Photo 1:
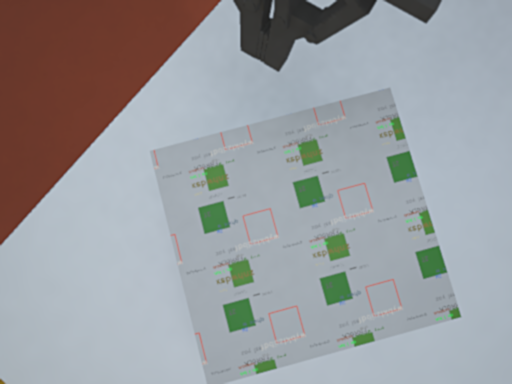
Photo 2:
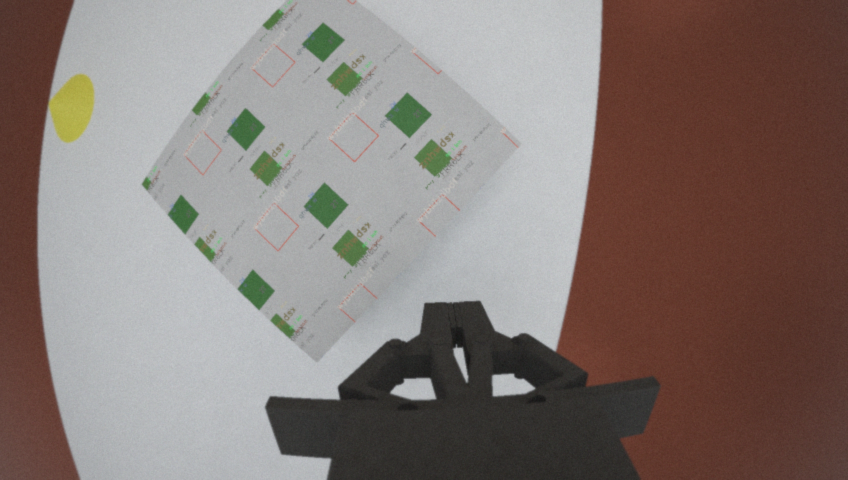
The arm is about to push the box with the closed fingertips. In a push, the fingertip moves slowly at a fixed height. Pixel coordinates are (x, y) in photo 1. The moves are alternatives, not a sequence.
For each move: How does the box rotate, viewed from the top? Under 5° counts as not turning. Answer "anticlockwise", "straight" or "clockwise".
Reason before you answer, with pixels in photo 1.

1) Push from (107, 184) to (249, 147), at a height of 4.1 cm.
Center of mass: (295, 230)
Looking along the push, its line passes 6.8 cm left of the center of mass.
Pushing on the left turns it clockwise.
Answer: clockwise

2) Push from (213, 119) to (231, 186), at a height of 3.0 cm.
Center of mass: (295, 230)
Looking along the push, its line passes 3.8 cm right of the center of mass.
Pushing on the right turns it counterclockwise.
Answer: anticlockwise

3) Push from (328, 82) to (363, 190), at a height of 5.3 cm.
Center of mass: (295, 230)
Looking along the push, its line passes 5.2 cm left of the center of mass.
Pushing on the left turns it clockwise.
Answer: clockwise

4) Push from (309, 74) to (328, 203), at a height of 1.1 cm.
Center of mass: (295, 230)
Looking along the push, its line passes 3.3 cm left of the center of mass.
Pushing on the left turns it clockwise.
Answer: clockwise
